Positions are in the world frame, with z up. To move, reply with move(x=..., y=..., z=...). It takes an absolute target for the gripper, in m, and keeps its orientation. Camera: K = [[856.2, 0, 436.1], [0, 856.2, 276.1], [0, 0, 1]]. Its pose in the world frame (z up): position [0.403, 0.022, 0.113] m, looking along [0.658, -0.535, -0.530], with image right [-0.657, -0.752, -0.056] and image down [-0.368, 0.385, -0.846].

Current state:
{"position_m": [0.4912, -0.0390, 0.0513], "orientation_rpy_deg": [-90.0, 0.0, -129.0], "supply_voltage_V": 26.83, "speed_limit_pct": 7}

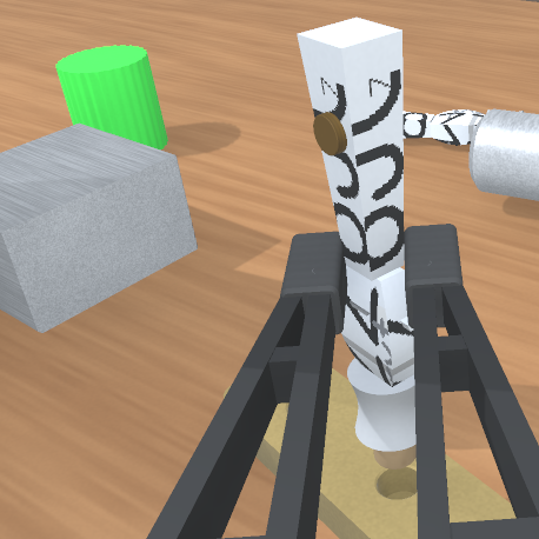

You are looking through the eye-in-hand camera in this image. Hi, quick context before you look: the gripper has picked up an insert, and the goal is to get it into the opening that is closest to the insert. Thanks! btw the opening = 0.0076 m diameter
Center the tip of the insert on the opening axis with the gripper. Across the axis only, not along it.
move(x=0.4927, y=-0.0401, z=0.0513)
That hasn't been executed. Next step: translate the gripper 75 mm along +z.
move(x=0.4912, y=-0.0390, z=0.1263)
